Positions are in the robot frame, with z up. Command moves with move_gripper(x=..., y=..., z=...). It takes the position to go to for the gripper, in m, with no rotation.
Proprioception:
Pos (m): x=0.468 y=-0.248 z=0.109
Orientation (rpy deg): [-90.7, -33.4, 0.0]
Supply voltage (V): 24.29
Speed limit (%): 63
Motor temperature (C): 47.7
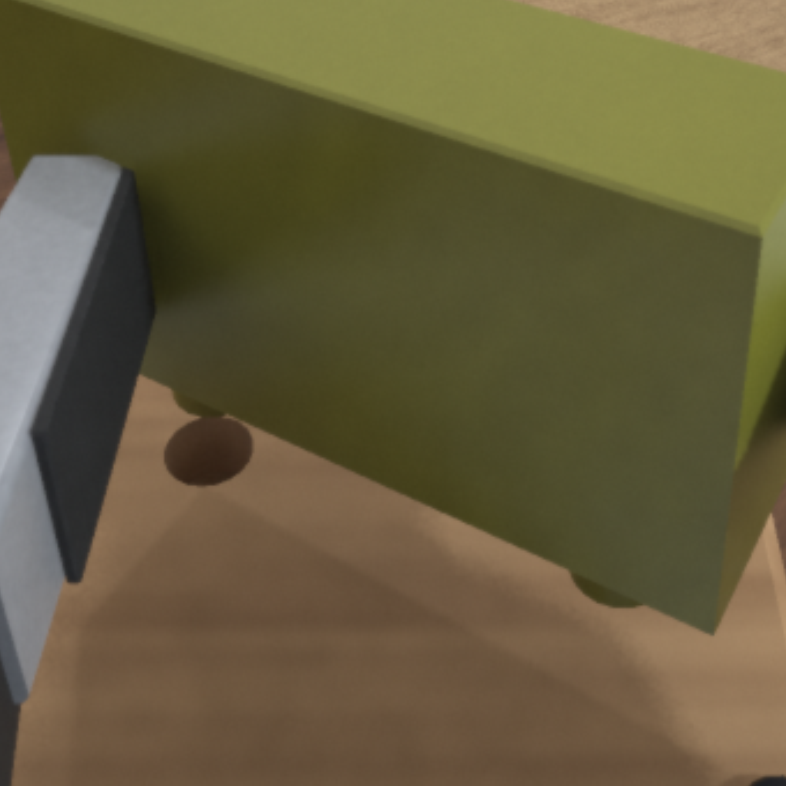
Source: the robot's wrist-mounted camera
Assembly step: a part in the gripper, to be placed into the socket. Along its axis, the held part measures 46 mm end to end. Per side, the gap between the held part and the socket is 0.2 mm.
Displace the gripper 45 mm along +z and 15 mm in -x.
move_gripper(x=0.453, y=-0.248, z=0.154)
